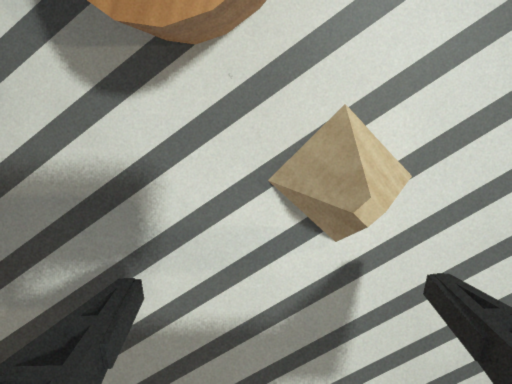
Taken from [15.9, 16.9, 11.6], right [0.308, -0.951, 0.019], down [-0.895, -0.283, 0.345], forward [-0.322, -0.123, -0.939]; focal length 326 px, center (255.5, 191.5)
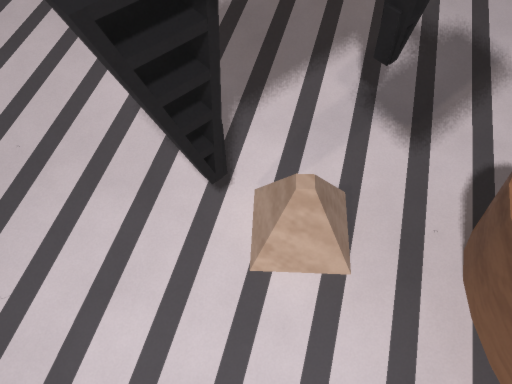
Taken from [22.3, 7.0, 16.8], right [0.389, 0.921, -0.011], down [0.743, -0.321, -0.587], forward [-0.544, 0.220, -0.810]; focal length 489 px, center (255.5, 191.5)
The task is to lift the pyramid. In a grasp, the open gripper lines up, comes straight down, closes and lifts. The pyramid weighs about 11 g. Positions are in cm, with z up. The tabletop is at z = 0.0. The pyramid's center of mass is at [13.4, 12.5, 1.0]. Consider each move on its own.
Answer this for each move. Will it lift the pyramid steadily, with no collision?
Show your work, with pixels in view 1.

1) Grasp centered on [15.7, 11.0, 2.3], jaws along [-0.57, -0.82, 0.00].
Open fingertips: [366, 14] and [497, 248]
Their height above the table: 2.3 cm
Way in: clear.
Between the pads: nothing. They close 1.5 cm to the side of it.
Answer: No

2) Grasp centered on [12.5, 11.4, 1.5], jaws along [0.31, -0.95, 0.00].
Open fingertips: [247, 225] and [492, 222]
Their height above the table: 1.5 cm
Way in: clear.
The fingers overlap it by 1.2 cm from their tips.
They meet a corner or a slope.
That's too steep for friction to hold.
Answer: No
